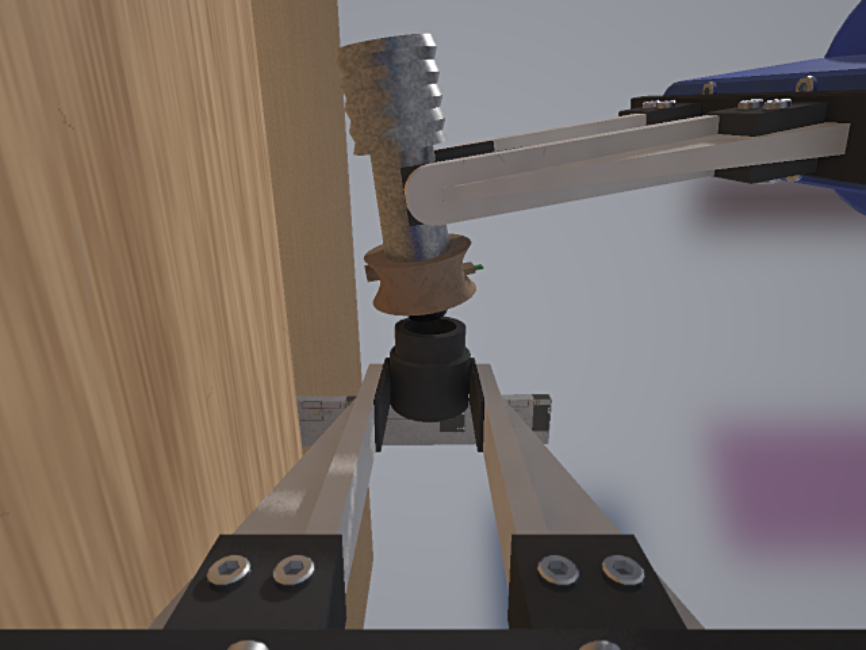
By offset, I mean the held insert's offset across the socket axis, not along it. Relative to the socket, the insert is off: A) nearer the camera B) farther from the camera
B
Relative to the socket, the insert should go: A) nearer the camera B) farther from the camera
A
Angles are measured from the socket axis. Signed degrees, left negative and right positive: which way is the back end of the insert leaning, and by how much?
-8.7°
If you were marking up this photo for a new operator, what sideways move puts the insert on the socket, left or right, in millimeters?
Right, 0.8 mm
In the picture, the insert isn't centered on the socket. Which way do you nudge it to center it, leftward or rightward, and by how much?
Rightward, 0.8 mm
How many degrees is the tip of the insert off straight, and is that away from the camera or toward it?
6.3°, away from the camera
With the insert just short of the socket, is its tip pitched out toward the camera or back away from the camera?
Back away from the camera
